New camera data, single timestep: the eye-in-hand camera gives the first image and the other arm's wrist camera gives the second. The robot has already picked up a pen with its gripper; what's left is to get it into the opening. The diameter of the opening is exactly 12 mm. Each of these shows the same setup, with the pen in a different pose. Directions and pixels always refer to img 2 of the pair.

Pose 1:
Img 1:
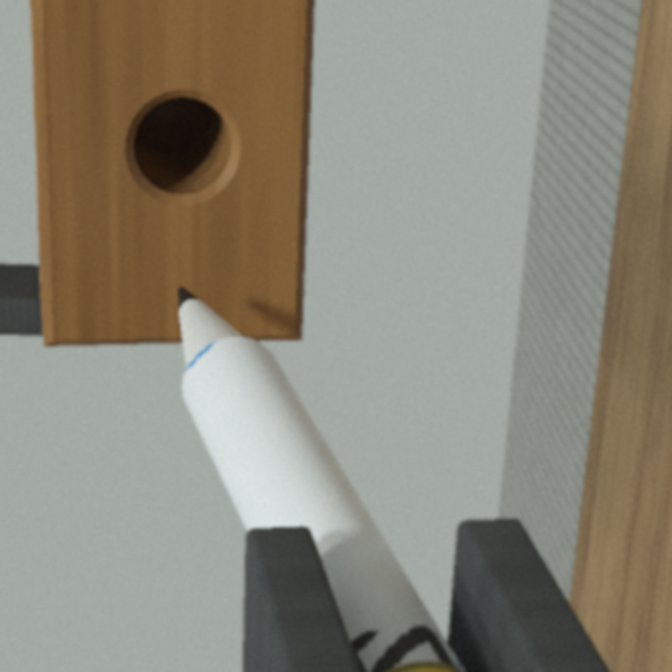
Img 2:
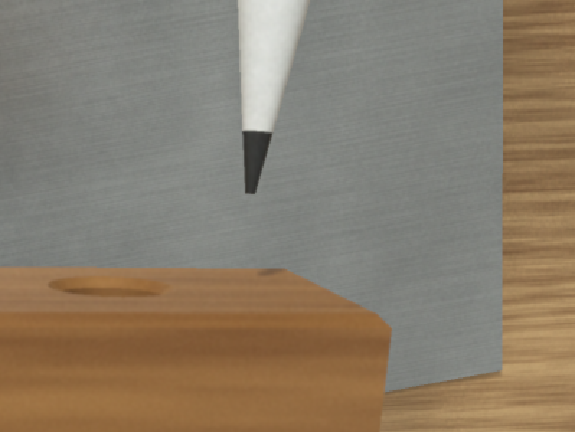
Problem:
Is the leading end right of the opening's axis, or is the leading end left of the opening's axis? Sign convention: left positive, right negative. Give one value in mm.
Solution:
-15
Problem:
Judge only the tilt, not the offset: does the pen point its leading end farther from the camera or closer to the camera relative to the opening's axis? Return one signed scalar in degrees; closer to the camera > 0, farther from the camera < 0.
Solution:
8
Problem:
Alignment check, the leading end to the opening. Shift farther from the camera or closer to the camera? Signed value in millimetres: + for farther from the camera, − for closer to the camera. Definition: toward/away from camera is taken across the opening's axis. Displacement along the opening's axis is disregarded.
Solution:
-2
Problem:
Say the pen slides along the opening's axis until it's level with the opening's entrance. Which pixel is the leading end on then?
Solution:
[242, 288]
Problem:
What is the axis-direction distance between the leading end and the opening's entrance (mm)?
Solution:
10 mm

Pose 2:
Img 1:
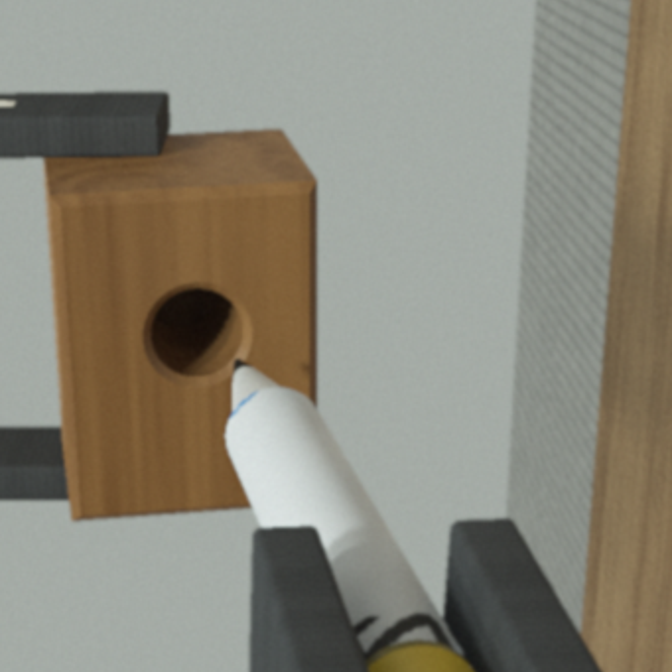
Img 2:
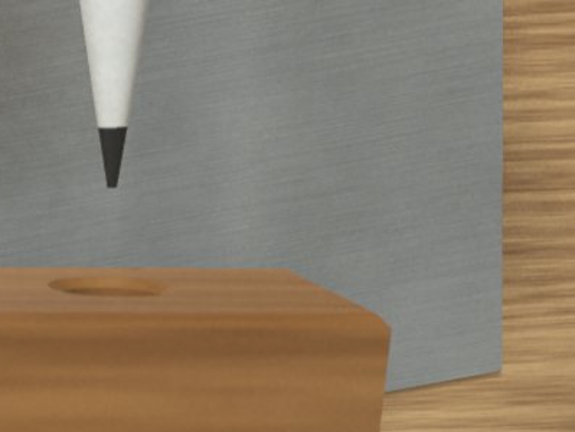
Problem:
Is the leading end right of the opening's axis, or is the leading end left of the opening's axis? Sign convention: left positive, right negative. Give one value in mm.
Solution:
0
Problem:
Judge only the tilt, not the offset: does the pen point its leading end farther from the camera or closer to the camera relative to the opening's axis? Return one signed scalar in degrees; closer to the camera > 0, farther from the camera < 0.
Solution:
1
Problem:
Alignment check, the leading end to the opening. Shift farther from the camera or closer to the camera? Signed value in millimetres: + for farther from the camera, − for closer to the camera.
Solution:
-4
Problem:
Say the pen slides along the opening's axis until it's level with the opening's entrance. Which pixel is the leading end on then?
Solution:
[107, 281]
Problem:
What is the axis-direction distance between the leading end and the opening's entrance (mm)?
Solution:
10 mm

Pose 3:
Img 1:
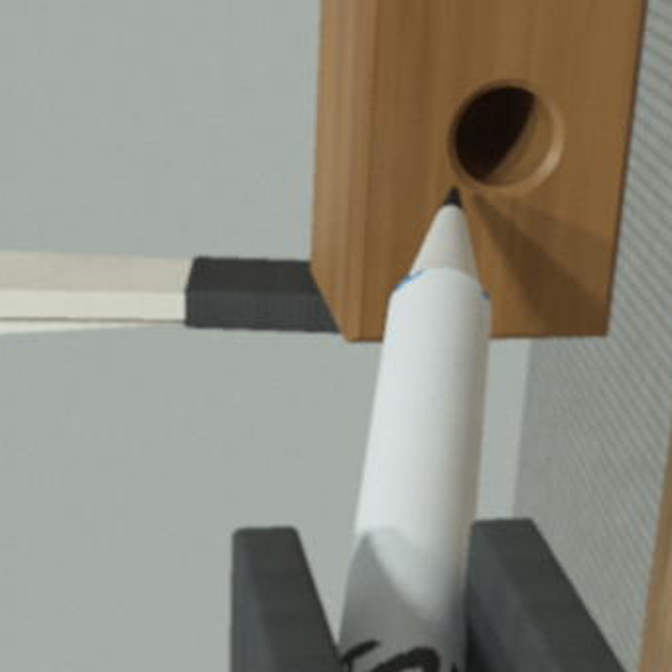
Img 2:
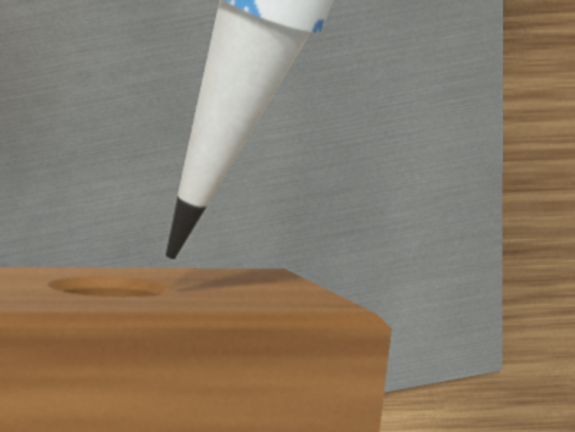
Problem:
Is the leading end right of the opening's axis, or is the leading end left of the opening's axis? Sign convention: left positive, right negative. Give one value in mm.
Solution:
-6
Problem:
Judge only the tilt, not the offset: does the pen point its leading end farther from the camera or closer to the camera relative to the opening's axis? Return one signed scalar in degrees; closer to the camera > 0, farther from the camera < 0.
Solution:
-12
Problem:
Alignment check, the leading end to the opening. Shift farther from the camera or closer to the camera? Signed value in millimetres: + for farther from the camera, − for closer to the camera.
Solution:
6
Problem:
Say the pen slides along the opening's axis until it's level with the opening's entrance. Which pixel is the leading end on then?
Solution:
[167, 296]
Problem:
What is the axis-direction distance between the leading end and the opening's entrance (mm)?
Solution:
4 mm
